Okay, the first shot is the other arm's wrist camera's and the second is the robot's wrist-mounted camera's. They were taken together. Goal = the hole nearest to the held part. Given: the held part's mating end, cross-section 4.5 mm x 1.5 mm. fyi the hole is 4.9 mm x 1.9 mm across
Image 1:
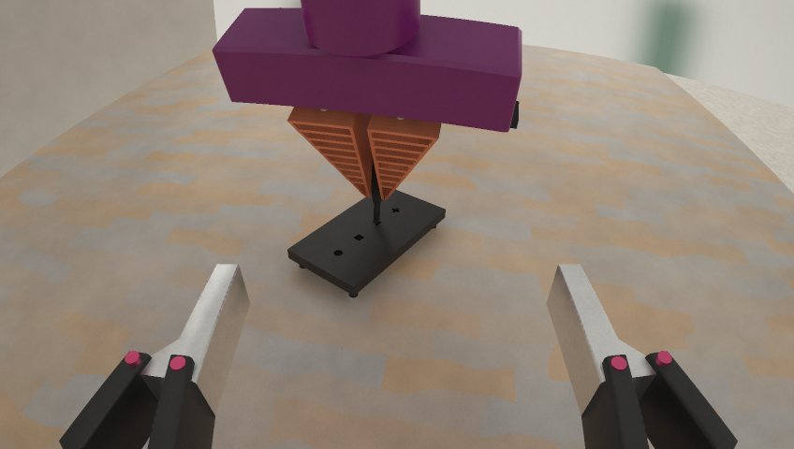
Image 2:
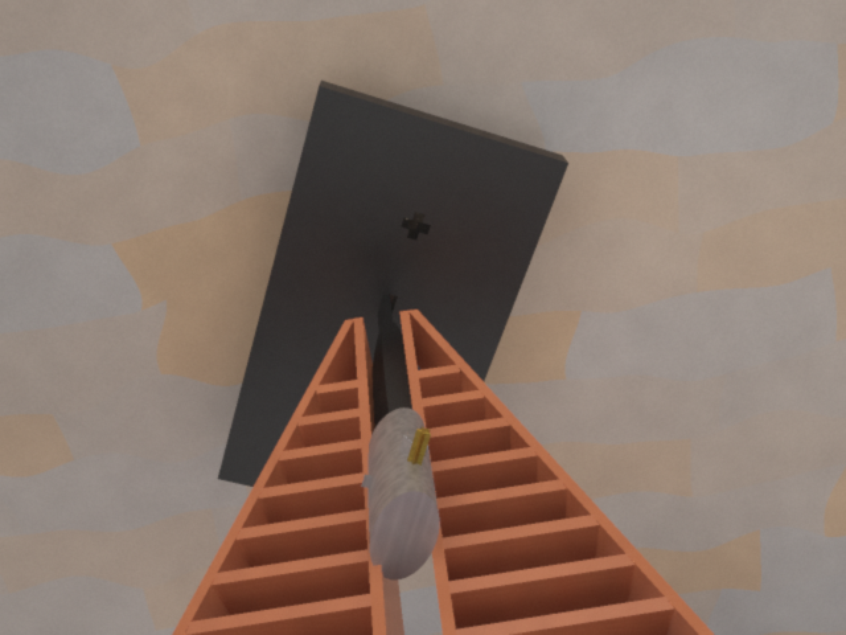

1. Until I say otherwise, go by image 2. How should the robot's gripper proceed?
Tilt the held part's back end 2° left, pivoting on its tip. Twist it 2° clockwise, as seen from its back end. Move the held part 1 mm right and 1 mm farther from the camera. Then slide it straight in.

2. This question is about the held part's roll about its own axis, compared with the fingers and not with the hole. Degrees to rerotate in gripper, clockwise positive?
-23°

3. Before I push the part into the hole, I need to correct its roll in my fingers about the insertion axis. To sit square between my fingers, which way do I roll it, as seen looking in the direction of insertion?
Counterclockwise
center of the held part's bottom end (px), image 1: (376, 221)
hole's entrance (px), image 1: (378, 223)
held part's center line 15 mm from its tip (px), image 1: (377, 200)
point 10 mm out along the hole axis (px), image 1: (378, 209)
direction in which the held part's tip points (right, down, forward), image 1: [-0.06, 0.82, 0.57]
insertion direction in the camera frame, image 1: [-0.02, 0.82, 0.58]
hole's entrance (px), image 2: (390, 306)
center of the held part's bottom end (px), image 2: (383, 304)
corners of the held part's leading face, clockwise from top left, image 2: (382, 293), (390, 295), (384, 315), (377, 313)
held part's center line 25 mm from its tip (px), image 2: (388, 359)
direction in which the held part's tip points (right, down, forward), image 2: [-0.08, -0.40, 0.91]
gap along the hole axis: 1 mm
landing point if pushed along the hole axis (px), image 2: (383, 303)
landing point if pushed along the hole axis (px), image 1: (376, 222)

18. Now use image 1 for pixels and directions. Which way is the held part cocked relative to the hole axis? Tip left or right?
left

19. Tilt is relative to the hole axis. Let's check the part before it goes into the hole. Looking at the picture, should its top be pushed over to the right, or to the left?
Left
